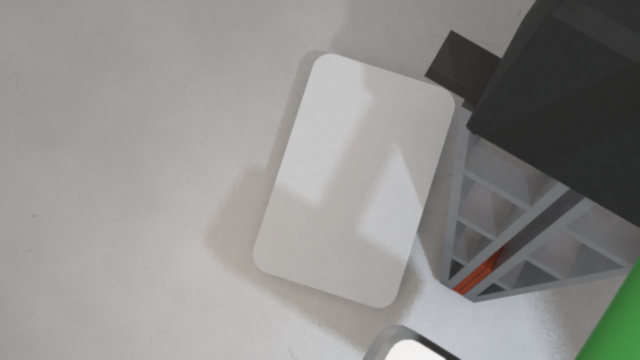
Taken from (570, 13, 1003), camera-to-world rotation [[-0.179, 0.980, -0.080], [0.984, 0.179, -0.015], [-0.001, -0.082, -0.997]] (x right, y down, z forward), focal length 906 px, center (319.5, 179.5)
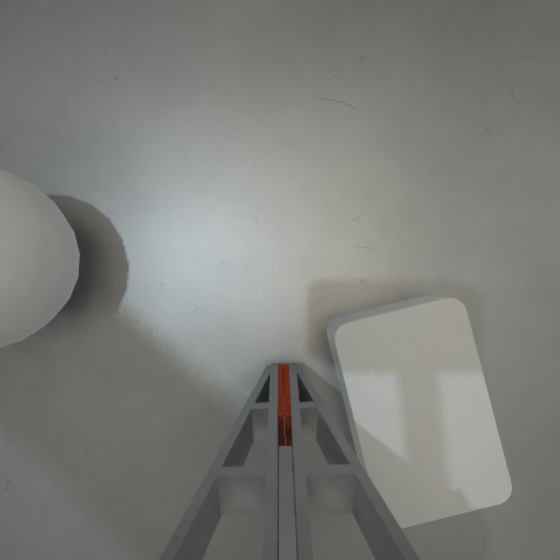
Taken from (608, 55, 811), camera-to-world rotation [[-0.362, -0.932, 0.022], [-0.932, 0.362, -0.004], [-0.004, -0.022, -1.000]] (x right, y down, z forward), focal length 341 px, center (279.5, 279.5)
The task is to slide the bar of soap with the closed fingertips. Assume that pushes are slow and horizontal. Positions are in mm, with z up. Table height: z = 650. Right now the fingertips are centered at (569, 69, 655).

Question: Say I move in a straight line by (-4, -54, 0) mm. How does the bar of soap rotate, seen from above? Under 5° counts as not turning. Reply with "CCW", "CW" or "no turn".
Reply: CW
